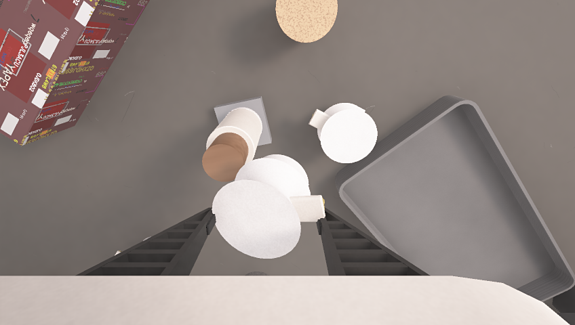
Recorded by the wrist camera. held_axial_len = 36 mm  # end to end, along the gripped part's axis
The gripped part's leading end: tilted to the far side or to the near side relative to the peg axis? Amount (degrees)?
6° to the near side

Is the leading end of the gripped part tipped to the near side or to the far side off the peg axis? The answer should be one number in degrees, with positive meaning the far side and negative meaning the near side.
-6

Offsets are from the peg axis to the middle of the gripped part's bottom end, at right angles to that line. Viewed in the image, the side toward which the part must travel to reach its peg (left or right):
Left

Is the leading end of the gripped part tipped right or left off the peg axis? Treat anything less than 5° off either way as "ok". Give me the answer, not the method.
right

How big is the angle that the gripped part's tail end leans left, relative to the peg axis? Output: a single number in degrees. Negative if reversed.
14

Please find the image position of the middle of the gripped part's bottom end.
[279, 181]

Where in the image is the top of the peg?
[222, 163]

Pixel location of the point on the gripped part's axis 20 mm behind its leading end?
[267, 201]

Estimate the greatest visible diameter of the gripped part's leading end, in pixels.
59

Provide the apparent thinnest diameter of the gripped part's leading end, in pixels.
49

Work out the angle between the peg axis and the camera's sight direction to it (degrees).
27

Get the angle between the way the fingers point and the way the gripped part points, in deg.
18

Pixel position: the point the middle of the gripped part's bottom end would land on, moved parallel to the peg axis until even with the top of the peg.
[280, 177]

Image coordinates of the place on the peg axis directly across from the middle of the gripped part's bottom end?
[221, 166]

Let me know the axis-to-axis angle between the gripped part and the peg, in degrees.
15
